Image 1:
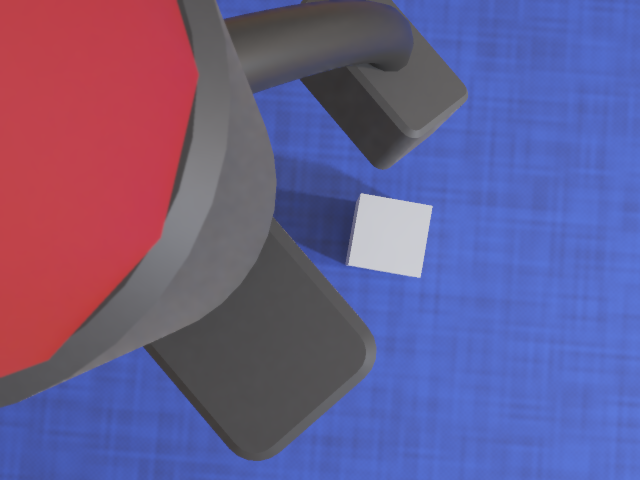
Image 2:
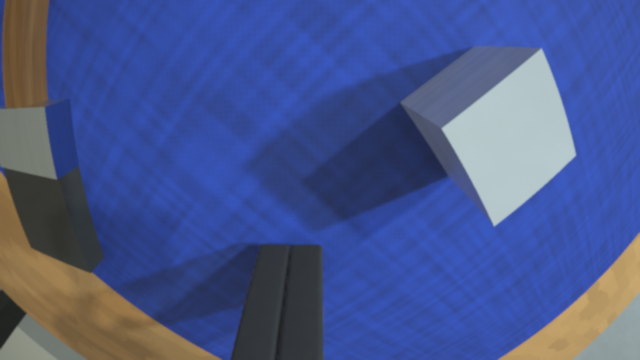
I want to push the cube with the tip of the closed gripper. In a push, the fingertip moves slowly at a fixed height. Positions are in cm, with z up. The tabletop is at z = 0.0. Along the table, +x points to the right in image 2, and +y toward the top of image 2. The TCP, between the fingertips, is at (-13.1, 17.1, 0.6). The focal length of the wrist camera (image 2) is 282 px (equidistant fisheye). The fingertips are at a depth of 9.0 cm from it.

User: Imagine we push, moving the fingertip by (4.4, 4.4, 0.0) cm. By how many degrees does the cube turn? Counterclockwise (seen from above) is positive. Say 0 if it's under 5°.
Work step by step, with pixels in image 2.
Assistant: The push goes from (293, 269) to (446, 144).
In image 2, it goes mostly right.
The center of mass is at (488, 125). Projected to the push's height, it's at (472, 117).
The push's line passes through the center of mass.
Pushing right, through the center of mass, slides it with almost no turn.
Answer: 0

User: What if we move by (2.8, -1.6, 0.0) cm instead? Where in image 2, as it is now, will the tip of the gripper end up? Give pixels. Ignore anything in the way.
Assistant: (371, 299)

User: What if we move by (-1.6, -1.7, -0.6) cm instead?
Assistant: (255, 290)
